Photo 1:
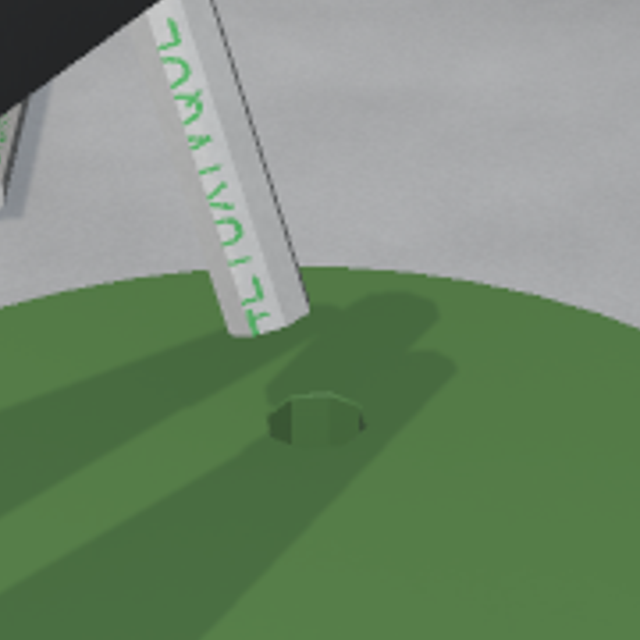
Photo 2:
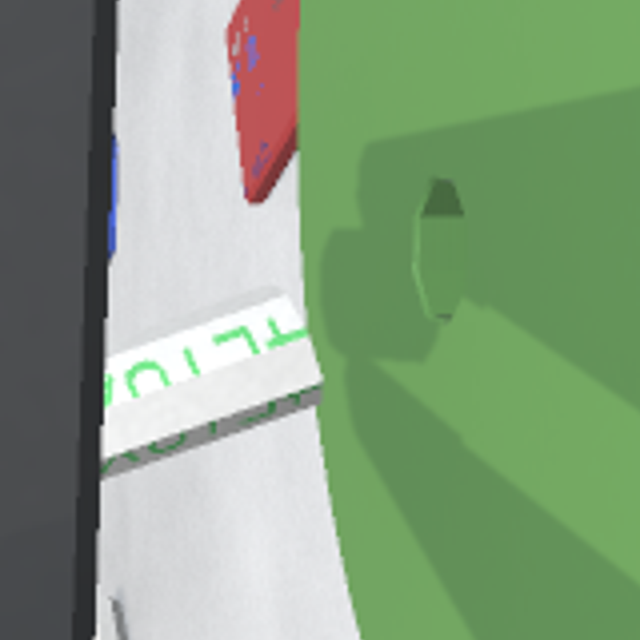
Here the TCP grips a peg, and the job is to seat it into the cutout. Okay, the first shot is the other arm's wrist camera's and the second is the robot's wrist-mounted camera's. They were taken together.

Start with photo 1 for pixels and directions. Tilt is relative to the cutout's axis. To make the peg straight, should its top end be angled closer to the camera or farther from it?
It should be angled closer to the camera.
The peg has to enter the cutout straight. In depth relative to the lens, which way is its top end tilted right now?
Away from the lens
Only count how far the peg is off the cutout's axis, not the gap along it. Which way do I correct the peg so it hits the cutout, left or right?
right
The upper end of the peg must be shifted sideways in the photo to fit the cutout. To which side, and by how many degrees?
Right, 16°
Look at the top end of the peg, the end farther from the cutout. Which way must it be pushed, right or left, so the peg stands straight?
Right
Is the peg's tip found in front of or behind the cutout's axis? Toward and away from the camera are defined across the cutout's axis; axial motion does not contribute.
behind
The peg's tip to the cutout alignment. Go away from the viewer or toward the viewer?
toward
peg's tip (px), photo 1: (270, 317)
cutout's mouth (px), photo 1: (316, 420)
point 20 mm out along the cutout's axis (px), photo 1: (313, 229)
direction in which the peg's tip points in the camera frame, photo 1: [0.26, 0.92, 0.30]
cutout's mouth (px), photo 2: (439, 250)
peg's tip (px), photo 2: (296, 343)
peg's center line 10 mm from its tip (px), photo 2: (145, 396)
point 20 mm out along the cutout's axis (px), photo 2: (114, 251)
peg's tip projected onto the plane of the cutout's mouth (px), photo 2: (429, 342)
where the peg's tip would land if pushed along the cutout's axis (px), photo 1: (272, 393)
